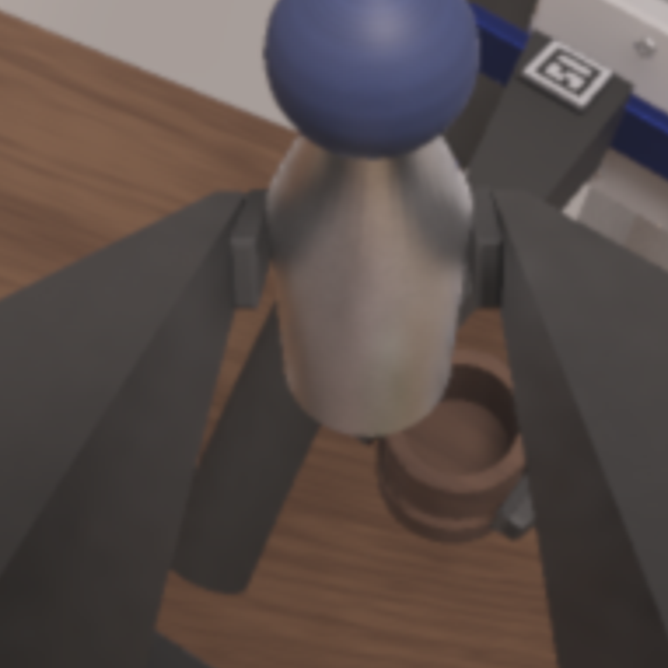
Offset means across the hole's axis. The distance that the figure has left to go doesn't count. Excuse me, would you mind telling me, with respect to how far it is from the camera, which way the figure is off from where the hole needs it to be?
Too near the camera
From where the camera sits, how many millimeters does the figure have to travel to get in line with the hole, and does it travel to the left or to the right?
13.1 mm, to the right
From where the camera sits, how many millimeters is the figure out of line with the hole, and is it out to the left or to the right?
13.1 mm, to the left
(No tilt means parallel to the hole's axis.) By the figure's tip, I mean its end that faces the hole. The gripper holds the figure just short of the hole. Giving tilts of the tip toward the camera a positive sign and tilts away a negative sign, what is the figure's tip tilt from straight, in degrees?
+6°
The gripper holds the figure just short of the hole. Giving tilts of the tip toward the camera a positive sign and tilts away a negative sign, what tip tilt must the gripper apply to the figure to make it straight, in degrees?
-6°
